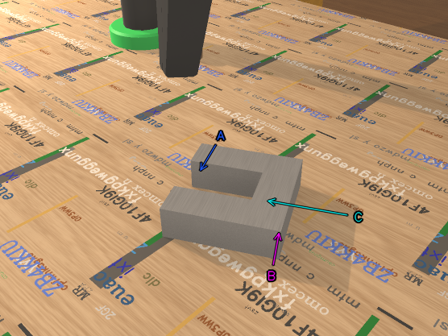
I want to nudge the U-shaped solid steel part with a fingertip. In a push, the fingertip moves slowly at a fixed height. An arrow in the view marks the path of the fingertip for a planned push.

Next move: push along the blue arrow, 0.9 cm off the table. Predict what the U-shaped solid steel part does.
It slides, and turns counterclockwise by about 15° (seen from above).

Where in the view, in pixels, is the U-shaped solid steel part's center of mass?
(242, 196)

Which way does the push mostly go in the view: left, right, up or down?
down
